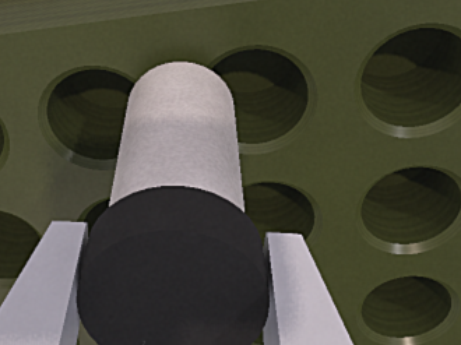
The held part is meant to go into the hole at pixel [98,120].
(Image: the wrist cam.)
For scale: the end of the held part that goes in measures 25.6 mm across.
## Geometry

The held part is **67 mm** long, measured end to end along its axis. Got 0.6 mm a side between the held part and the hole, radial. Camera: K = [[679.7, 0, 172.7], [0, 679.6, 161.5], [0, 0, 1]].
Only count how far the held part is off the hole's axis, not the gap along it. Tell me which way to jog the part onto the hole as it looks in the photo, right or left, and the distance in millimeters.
Left, 20 millimeters

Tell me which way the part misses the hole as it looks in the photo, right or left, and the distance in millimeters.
Right, 20 millimeters

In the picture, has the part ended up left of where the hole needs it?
No

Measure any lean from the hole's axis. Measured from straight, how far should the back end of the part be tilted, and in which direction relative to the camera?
2°, away from the camera

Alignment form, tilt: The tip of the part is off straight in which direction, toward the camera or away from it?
The tip is off straight by 2° away from the camera.

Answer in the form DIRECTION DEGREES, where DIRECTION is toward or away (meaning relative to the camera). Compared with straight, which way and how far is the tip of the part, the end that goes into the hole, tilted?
away 2

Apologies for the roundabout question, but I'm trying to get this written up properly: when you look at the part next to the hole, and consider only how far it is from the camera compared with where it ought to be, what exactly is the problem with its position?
It's too close to the camera
